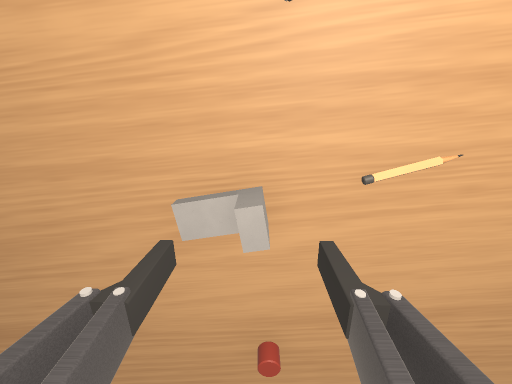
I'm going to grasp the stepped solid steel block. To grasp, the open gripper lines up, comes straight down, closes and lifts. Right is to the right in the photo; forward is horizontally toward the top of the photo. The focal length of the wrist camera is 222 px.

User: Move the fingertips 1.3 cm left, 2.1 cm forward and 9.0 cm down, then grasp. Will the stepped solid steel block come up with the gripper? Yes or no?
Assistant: No

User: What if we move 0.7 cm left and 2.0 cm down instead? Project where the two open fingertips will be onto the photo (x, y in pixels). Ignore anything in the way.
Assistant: (174, 237) and (301, 238)

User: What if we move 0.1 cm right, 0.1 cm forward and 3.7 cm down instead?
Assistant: (192, 226) and (309, 226)

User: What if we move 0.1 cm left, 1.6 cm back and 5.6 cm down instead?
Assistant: (197, 233) and (301, 233)

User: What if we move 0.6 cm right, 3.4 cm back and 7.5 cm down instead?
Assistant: (210, 240) and (303, 240)
